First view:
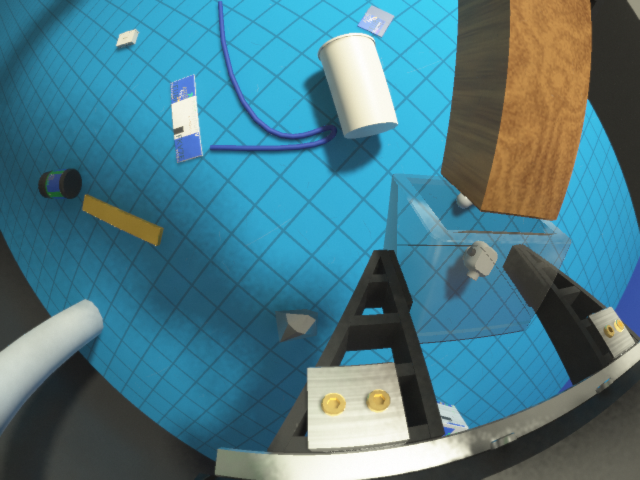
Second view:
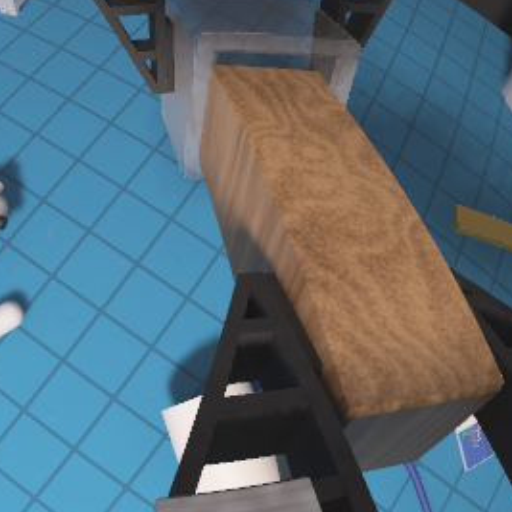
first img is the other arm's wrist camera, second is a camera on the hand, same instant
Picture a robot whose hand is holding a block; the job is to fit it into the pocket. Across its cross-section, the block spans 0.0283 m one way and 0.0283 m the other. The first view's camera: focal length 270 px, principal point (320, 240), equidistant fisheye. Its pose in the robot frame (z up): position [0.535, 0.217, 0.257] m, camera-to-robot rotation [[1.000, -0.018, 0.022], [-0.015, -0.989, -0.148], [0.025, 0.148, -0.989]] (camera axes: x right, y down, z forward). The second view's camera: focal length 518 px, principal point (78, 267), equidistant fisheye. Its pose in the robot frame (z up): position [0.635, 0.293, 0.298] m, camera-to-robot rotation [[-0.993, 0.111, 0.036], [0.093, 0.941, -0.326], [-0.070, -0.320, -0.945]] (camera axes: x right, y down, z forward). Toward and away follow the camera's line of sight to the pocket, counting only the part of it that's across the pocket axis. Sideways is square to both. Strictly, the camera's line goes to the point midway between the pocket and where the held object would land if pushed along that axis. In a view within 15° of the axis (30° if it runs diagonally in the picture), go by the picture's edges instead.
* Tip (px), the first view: (496, 196)
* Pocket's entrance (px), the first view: (478, 201)
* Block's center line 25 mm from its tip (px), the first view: (514, 114)
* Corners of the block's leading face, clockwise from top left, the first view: (443, 176), (506, 186), (551, 221), (480, 211)
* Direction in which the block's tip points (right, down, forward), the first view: [-0.04, 0.86, 0.52]
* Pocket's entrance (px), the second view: (271, 112)
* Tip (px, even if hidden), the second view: (255, 113)
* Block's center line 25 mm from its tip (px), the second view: (285, 172)
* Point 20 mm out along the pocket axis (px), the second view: (298, 156)
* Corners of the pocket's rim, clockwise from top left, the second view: (219, 55), (339, 60), (311, 161), (204, 163)
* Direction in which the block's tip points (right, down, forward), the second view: [-0.02, -0.75, 0.66]
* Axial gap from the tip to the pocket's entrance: 2.5 mm
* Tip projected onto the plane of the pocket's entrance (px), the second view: (252, 108)
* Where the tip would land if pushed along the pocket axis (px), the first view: (494, 204)
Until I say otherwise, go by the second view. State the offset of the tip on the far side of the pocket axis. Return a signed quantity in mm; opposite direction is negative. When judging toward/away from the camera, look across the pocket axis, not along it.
-4.3
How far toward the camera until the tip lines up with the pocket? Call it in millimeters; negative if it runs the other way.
-4.3
